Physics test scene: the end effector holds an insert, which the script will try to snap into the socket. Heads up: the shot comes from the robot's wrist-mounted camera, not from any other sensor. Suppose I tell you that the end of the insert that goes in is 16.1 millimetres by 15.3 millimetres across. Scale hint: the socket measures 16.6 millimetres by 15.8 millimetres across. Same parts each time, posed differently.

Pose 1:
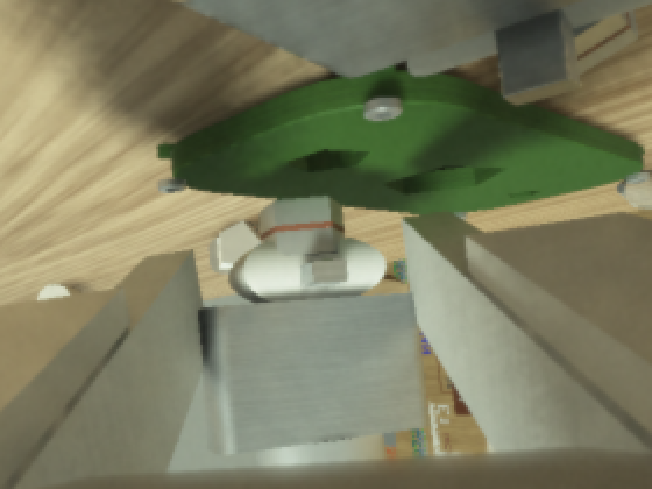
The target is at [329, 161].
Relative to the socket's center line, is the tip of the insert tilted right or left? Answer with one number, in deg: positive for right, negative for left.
0
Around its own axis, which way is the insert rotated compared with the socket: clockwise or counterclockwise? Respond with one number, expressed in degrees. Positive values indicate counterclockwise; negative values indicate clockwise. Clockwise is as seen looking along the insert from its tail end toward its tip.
27
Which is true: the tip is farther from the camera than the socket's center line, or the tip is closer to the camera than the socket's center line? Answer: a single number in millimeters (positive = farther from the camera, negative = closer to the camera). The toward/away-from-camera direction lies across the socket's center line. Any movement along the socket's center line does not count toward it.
-3.1
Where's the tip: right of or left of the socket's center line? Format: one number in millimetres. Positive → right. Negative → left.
-6.3
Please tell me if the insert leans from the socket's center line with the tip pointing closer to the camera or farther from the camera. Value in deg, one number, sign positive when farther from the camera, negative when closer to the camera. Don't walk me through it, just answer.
0
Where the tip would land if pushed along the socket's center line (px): [296, 160]

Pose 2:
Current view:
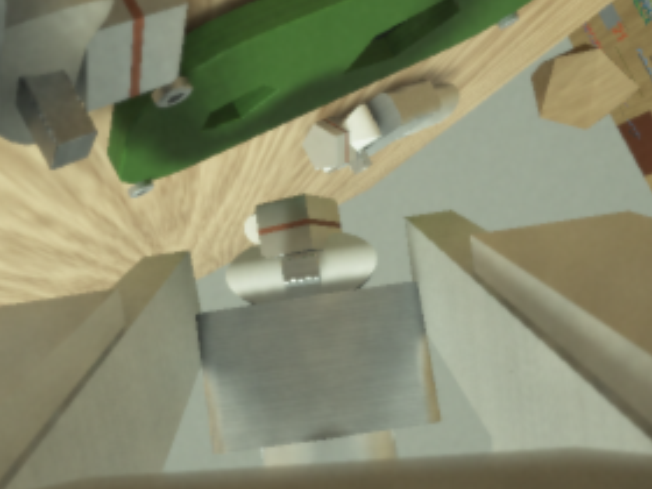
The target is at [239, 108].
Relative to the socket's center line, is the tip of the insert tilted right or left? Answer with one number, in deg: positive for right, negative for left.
19
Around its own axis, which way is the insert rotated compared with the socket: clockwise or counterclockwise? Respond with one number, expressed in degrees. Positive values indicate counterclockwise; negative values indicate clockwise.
19
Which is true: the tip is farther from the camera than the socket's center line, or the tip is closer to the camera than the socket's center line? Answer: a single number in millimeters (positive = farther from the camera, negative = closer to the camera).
1.7
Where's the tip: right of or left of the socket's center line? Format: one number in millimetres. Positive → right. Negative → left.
0.2
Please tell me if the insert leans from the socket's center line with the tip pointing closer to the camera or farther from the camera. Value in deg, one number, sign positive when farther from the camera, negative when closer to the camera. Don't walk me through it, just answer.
10
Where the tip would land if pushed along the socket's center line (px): [240, 109]

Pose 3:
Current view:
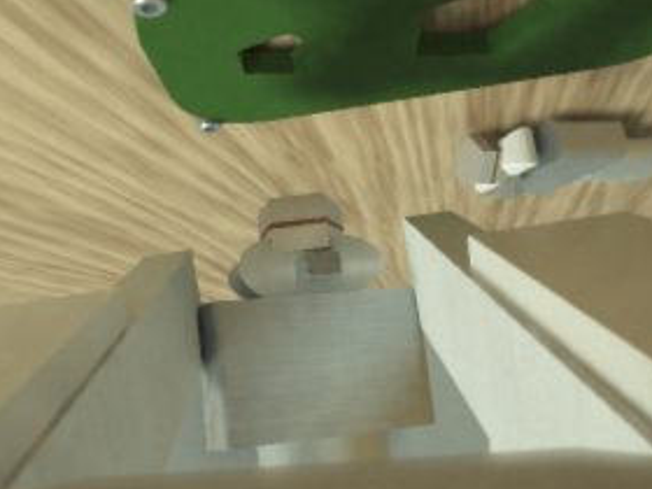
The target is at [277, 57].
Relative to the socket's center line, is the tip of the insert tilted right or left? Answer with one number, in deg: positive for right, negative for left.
2
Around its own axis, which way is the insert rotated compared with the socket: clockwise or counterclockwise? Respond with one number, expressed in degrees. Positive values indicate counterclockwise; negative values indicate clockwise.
-18
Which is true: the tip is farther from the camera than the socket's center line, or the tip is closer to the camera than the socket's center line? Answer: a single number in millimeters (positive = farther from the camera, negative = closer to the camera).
2.1
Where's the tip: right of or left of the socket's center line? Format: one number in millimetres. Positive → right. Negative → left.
-0.4
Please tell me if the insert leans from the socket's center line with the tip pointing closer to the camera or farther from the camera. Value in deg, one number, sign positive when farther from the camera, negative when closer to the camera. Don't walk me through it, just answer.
0
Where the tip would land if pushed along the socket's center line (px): [276, 63]

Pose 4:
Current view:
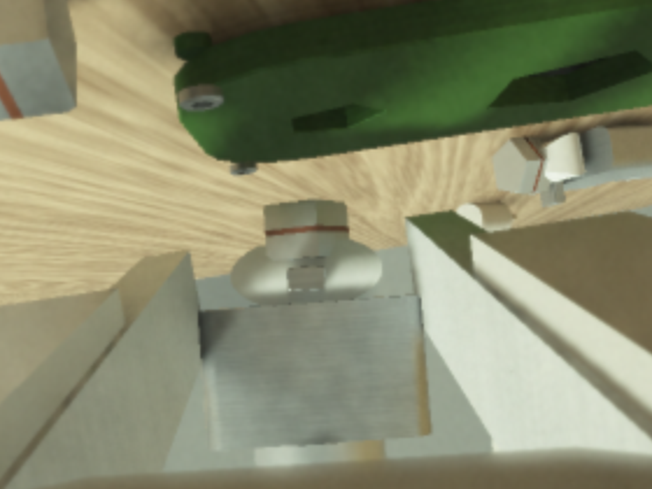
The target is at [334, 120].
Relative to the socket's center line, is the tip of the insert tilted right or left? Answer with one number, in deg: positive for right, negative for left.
4
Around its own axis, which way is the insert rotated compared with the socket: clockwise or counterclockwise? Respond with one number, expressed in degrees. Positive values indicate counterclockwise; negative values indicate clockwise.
0
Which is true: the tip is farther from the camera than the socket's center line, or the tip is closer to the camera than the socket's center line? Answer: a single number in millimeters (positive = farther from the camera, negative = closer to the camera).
14.3
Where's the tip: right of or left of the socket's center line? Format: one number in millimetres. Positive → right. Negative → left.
-8.0
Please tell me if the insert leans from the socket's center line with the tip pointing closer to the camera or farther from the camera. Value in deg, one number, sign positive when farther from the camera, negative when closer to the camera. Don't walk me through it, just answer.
0
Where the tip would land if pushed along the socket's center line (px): [292, 144]

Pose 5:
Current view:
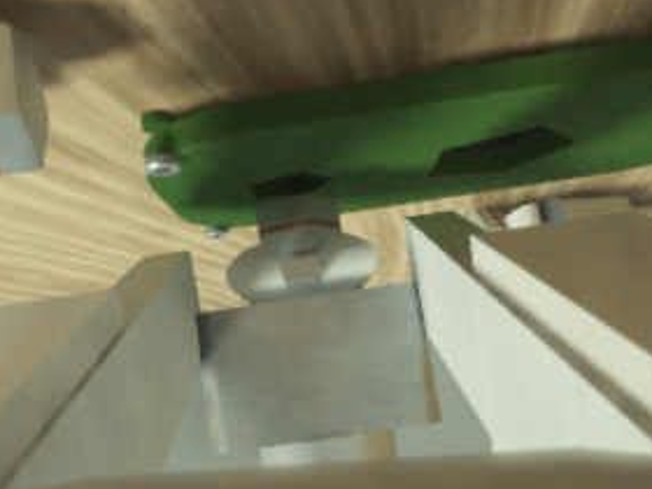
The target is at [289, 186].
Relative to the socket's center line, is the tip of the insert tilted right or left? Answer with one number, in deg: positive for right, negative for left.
0
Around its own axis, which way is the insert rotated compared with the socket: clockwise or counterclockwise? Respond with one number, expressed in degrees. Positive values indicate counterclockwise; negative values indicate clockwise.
0
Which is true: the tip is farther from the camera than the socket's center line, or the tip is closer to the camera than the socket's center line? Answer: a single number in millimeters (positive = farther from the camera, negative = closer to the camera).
0.0
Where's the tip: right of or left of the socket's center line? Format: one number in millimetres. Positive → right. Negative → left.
0.0
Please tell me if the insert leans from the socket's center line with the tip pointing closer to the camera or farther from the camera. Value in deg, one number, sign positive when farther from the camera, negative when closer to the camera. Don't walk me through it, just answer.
0
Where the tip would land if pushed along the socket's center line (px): [289, 186]
